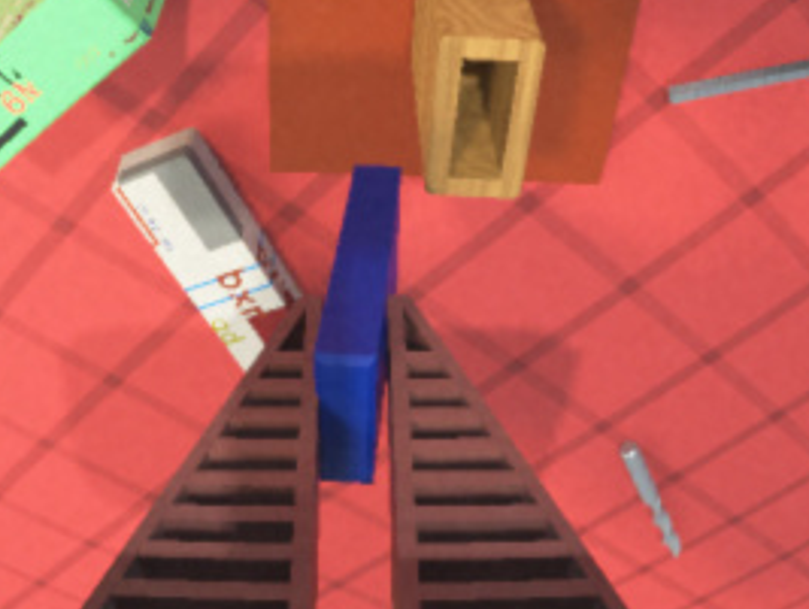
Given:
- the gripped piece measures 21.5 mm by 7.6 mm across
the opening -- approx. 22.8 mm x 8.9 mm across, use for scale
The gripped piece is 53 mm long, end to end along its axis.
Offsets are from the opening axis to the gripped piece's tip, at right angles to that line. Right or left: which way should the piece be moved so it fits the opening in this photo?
right
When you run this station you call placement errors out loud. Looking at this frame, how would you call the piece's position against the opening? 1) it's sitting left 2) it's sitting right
1
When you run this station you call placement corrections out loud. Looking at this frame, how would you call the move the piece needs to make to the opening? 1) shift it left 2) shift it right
2
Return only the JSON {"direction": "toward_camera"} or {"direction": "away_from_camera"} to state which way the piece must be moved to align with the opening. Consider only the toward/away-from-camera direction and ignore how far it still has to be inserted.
{"direction": "toward_camera"}
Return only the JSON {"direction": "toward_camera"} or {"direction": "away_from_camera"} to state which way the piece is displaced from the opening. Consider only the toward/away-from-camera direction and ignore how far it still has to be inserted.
{"direction": "away_from_camera"}
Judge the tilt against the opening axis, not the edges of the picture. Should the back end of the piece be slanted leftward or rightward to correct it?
It should be slanted rightward.
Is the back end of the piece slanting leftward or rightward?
It slants leftward.
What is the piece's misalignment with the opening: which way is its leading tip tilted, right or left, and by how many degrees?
Right, 4.4 degrees
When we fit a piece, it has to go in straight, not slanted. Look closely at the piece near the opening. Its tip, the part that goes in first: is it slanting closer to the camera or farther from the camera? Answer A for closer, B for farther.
B
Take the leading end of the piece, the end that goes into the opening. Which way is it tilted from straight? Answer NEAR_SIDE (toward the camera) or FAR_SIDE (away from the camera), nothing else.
FAR_SIDE
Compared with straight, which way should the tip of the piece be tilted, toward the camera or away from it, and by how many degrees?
Toward the camera, 9.5°
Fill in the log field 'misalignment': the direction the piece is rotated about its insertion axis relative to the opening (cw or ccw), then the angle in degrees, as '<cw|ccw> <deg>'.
ccw 2.6
